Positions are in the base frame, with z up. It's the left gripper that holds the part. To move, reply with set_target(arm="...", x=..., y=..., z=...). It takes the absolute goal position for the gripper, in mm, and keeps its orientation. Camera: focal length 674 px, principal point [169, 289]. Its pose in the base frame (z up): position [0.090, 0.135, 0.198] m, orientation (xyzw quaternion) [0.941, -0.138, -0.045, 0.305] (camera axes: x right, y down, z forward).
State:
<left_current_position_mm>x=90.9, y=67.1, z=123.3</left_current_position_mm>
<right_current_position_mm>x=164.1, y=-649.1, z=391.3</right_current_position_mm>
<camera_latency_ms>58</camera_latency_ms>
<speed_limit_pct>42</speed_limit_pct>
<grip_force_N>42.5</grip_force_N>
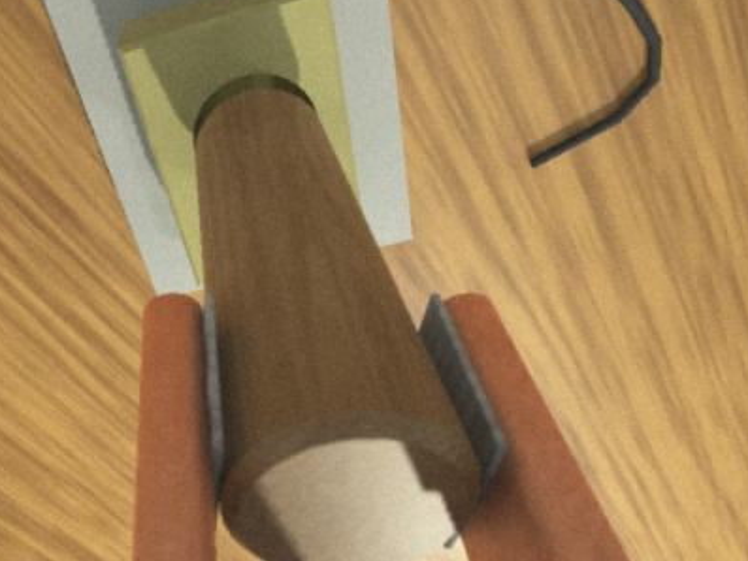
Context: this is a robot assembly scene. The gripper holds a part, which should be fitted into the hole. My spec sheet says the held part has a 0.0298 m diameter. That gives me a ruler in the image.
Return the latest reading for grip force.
42.5 N
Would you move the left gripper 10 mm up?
set_target(arm="left", x=90.9, y=67.1, z=133.3)
